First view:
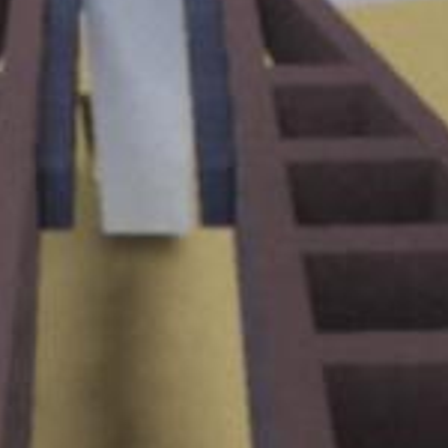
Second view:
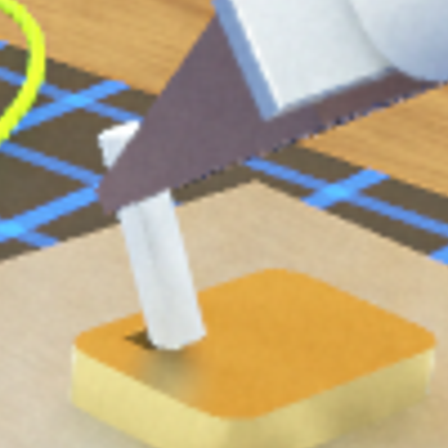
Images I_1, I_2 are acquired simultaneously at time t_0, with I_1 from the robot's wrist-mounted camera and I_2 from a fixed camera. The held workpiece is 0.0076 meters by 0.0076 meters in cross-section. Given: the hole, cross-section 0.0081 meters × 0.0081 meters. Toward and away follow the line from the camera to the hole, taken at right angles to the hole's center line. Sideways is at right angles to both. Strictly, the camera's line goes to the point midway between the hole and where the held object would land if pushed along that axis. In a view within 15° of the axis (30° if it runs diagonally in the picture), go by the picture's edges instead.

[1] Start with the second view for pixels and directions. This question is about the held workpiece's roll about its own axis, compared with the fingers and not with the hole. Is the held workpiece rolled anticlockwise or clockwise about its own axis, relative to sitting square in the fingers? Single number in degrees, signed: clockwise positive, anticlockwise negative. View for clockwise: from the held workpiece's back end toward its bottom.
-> 3

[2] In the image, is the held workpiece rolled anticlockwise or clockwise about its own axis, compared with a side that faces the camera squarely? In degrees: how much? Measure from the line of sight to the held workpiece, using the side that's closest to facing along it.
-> Can't tell exactly from this view: probably between 6° clockwise and 47° anticlockwise. A closer look or another angle would help.

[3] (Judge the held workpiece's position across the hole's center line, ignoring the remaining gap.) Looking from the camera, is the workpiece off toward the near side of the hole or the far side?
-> Near side

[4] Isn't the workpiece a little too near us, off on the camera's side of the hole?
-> Yes

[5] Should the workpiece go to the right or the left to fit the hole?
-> It should go to the left.

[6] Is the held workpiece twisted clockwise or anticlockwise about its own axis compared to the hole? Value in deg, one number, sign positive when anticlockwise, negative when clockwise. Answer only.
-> -12

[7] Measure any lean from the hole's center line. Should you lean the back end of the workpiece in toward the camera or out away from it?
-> toward

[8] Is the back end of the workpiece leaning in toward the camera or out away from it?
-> away

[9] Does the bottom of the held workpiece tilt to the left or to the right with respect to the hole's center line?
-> Right

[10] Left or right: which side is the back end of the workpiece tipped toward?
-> Left
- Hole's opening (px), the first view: [129, 132]
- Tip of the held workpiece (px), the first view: [149, 199]
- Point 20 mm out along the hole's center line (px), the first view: [160, 52]
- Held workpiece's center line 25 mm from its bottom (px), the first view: [137, 13]
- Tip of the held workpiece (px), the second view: [179, 342]
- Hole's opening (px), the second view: [150, 338]
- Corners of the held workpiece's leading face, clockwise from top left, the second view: [152, 346], [183, 333], [205, 337], [174, 350]
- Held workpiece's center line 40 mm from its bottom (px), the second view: [129, 145]
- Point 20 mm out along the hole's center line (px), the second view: [160, 244]
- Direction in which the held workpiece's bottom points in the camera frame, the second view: [0.23, 0.91, 0.34]
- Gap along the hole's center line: 1.8 mm
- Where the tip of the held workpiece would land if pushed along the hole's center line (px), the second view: [178, 350]
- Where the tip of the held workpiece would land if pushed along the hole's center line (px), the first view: [146, 205]
